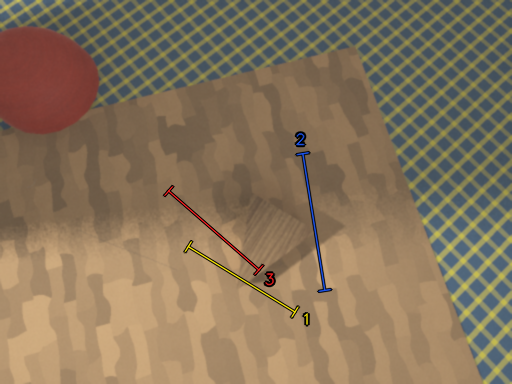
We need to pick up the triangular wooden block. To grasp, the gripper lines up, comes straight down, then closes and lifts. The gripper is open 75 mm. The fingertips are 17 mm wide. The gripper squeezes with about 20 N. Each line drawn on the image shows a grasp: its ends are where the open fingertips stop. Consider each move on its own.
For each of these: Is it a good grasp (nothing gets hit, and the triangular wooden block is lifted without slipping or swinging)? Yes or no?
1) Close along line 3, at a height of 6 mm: No
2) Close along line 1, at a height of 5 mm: Yes
